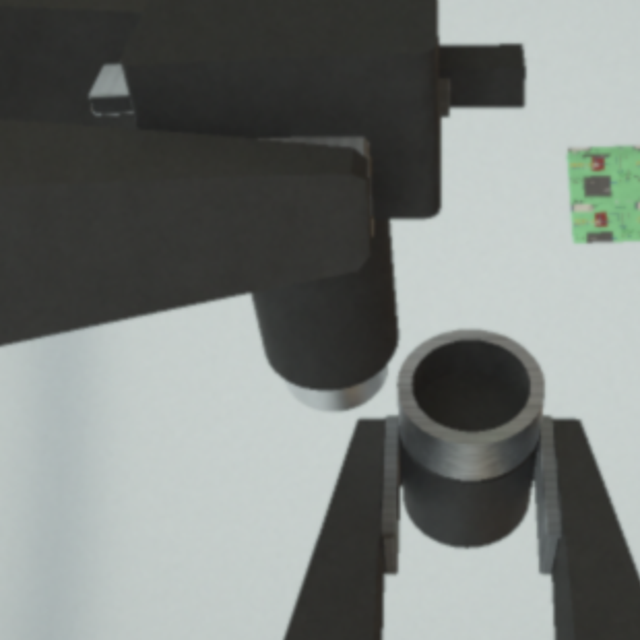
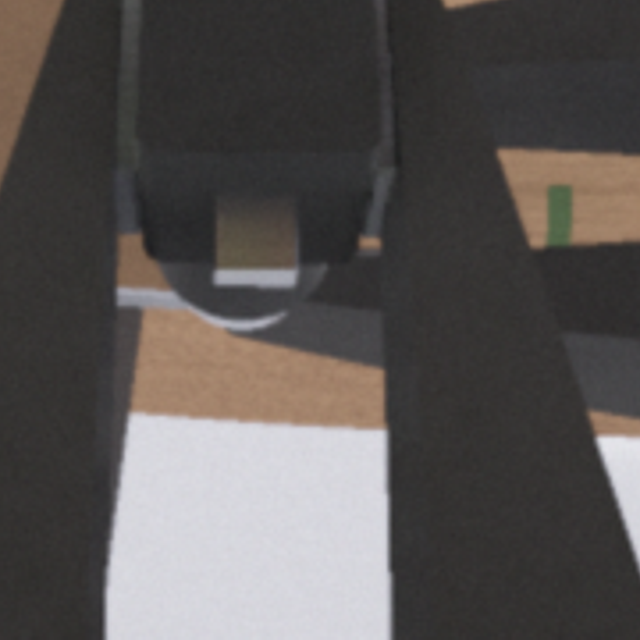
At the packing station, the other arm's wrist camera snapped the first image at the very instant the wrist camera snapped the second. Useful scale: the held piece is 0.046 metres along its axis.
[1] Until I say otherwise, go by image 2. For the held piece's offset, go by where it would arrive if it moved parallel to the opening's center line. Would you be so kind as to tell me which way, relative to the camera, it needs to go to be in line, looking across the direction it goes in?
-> Away from the camera
